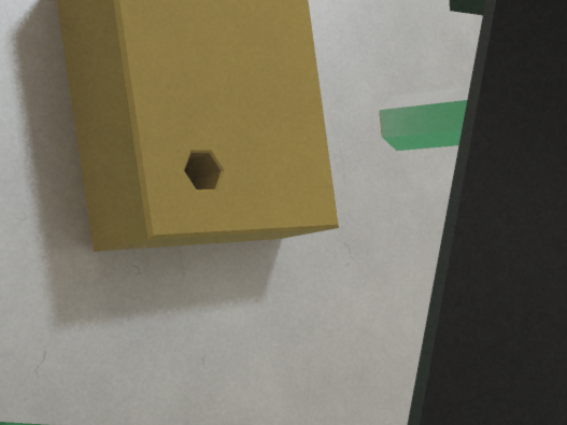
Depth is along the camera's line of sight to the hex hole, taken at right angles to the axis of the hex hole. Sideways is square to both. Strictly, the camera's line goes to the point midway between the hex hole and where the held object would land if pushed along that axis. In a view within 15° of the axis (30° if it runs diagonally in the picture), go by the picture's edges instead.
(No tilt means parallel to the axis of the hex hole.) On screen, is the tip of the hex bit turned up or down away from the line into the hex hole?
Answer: up
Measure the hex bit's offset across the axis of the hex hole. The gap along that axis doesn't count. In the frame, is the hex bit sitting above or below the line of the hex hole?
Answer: Below
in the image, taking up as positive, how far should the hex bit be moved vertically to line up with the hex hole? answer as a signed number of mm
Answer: +1.3 mm
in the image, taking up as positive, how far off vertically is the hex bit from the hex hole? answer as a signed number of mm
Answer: -1.3 mm
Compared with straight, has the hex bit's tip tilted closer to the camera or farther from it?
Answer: Closer to the camera.
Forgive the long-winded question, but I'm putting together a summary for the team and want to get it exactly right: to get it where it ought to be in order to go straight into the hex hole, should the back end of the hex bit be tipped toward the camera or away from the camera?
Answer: Toward
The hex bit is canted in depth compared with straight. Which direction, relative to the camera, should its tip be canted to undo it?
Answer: Away from the camera
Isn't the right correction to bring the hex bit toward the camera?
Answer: No
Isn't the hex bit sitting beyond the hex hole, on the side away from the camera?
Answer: No
